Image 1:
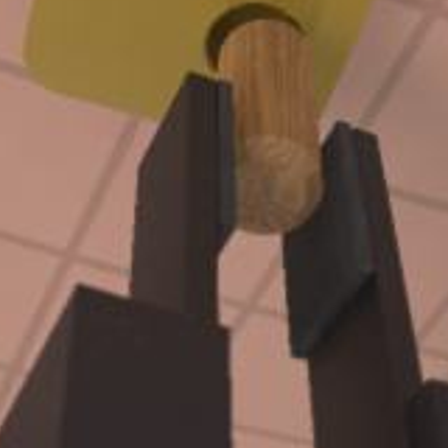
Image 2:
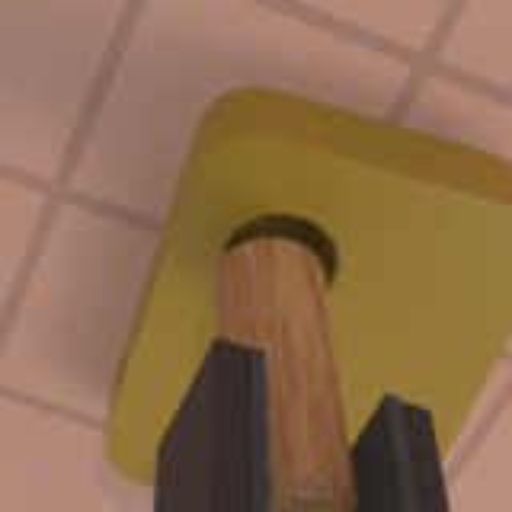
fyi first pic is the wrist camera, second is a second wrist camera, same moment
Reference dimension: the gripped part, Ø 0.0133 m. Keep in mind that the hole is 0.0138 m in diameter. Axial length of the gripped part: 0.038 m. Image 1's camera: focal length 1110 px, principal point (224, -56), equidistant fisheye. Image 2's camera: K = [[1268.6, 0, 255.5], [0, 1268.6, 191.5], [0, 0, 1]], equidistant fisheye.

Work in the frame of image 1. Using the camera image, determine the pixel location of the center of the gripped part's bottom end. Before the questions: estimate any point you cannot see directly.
(266, 57)
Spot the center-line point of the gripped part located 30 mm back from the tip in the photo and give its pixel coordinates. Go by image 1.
(264, 161)
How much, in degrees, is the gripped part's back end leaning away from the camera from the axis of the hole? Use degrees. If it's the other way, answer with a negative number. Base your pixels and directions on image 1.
-10
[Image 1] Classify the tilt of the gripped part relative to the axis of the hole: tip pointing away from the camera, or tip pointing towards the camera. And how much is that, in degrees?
away, 10°
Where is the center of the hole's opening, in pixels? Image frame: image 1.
(254, 46)
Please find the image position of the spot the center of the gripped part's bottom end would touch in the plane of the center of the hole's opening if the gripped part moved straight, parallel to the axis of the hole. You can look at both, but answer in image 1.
(265, 50)
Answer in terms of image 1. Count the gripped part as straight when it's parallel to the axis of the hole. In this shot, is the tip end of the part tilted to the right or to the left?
It's tilted to the right.
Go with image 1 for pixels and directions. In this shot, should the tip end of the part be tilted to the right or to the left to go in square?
It should be tilted to the left.
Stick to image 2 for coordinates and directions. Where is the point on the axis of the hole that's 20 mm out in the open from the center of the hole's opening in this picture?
(282, 364)
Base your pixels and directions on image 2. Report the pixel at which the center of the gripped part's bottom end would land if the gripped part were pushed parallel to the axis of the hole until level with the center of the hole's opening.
(267, 260)
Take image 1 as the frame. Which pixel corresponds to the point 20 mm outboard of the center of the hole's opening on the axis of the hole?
(262, 131)
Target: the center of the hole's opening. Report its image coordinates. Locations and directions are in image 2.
(280, 264)
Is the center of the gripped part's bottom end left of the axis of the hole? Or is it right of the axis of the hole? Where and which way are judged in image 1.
right
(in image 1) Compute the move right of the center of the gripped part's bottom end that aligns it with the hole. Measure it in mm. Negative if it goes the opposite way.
-2
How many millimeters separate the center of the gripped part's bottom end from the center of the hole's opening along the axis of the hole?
2 mm
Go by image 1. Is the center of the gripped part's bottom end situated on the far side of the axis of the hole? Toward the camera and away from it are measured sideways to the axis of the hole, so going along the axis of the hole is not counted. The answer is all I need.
yes
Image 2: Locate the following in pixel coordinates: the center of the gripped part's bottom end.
(267, 268)
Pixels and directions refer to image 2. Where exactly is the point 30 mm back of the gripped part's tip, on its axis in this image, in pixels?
(287, 464)
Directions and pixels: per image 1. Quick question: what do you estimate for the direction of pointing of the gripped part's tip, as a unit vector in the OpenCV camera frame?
[0.04, -0.32, 0.95]
